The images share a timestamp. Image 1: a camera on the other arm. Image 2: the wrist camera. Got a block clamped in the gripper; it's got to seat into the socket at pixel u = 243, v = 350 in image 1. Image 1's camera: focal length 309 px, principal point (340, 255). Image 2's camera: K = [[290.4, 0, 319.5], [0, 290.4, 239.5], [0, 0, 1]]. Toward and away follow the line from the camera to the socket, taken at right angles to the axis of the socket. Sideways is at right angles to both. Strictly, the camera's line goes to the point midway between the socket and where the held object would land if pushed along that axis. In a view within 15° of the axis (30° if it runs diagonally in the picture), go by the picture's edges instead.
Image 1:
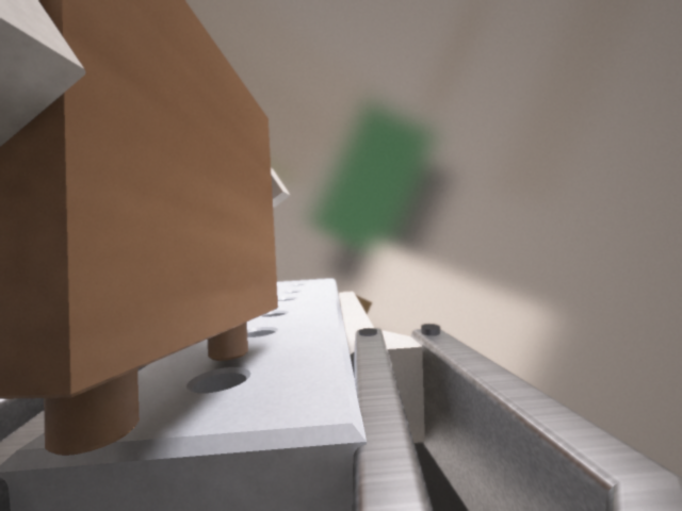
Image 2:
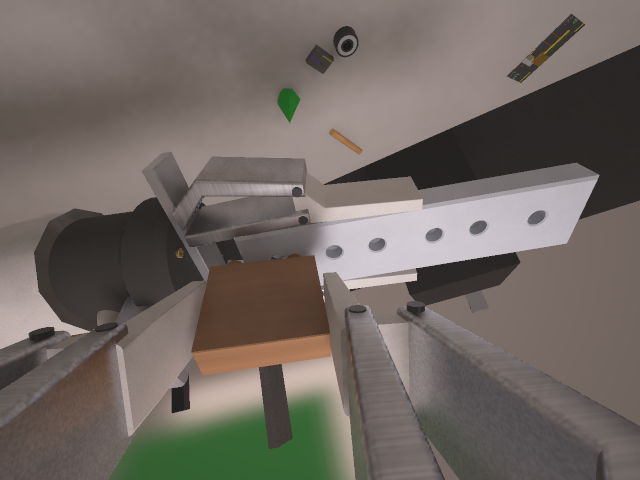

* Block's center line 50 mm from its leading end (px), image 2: (265, 346)

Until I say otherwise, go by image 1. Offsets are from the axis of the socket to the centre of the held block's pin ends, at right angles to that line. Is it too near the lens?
Yes

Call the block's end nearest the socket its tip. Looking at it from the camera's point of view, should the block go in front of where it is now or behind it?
behind

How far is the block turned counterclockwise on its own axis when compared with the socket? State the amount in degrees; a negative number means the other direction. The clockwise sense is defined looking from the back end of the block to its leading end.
-8
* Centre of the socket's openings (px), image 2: (306, 257)
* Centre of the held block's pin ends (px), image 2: (265, 261)
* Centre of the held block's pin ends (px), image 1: (183, 383)
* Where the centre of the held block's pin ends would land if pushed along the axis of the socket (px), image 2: (265, 259)

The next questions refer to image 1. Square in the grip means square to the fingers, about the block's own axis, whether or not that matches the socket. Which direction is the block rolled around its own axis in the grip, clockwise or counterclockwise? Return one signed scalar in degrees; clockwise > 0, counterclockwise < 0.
0

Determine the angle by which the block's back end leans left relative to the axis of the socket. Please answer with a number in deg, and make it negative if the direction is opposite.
-1

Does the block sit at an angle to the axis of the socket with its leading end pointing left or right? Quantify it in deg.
Left, 1 deg
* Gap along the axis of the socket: 2 mm
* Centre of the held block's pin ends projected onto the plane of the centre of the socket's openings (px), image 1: (184, 396)

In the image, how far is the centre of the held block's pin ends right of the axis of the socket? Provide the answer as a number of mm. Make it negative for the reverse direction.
-11
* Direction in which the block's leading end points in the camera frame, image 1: [0.06, 1.00, -0.05]

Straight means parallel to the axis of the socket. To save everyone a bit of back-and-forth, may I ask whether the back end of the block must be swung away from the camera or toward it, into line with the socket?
Toward

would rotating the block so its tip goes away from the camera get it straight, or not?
yes
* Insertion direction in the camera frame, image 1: [0.06, 1.00, 0.03]
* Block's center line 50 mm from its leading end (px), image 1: (170, 70)
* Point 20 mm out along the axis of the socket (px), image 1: (237, 260)
